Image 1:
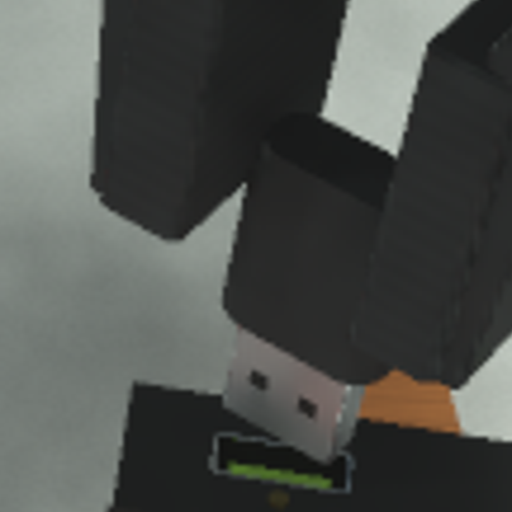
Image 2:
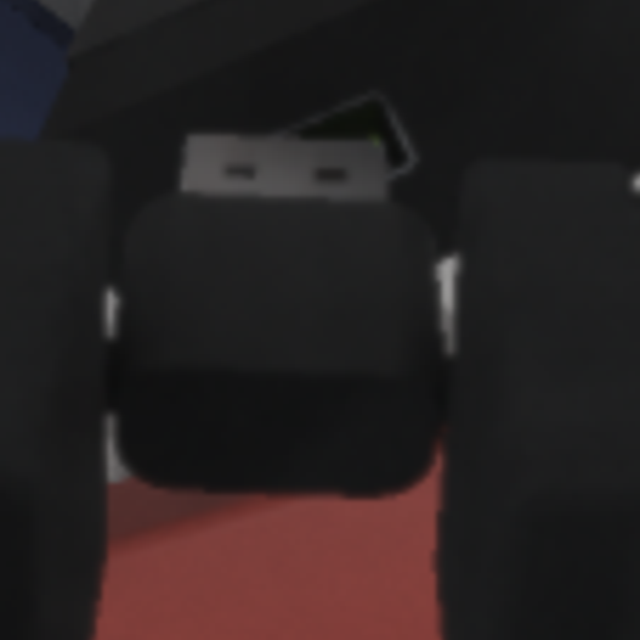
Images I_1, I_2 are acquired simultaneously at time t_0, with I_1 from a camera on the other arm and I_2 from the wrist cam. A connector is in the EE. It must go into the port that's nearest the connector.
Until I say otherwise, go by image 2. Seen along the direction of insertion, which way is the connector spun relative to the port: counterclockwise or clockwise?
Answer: It's spun clockwise.
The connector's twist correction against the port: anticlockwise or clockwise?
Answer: The twist correction is anticlockwise.
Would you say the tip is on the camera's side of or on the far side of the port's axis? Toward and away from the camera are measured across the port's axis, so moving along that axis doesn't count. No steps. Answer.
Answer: Camera's side
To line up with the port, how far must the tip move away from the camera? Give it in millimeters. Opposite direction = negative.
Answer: 1
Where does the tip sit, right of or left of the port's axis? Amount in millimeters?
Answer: Left, 1 mm
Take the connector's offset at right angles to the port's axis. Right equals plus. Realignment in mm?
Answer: 1 mm
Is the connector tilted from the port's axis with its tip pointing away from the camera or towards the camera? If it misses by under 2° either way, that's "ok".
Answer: Towards
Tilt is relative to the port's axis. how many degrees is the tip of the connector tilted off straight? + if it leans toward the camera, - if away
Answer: +3°
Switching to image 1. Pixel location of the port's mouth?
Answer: (282, 463)
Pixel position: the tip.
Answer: (285, 423)
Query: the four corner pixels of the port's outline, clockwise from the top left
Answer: (218, 435), (349, 456), (346, 491), (214, 470)
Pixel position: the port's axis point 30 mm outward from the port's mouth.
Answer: (338, 214)
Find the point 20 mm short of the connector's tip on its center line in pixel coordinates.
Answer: (324, 268)
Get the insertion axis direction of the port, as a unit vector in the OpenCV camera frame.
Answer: [-0.10, 0.69, 0.72]
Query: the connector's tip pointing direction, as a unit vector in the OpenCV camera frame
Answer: [-0.11, 0.64, 0.76]
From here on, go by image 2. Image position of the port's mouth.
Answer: (304, 167)
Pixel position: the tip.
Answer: (285, 170)
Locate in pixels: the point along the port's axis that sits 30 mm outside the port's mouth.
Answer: (277, 373)
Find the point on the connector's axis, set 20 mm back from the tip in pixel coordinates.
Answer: (279, 318)
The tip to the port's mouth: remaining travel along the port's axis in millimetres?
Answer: 4 mm
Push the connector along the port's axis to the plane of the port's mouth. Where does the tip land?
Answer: (288, 149)
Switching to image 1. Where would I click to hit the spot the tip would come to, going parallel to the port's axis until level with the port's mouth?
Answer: (279, 452)
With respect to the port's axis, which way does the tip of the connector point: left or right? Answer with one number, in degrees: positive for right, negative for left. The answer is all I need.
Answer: -1
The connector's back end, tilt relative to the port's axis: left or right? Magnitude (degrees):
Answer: Right, 1°
